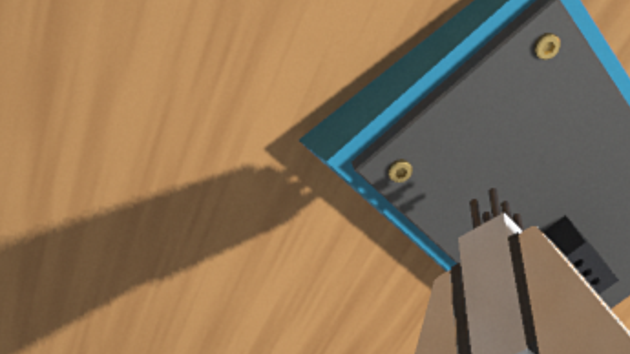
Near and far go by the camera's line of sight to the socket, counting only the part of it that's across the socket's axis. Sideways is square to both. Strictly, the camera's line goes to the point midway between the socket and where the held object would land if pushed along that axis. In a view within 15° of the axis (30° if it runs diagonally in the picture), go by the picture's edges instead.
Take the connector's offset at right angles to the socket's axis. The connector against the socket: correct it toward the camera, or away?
away

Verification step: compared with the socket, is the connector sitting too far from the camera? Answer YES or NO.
NO

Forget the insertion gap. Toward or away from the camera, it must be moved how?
Away from the camera

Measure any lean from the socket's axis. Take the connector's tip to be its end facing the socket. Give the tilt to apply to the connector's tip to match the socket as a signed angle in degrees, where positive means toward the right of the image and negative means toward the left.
-16°

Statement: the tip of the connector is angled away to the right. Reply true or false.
true

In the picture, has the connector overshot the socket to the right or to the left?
It has overshot to the left.
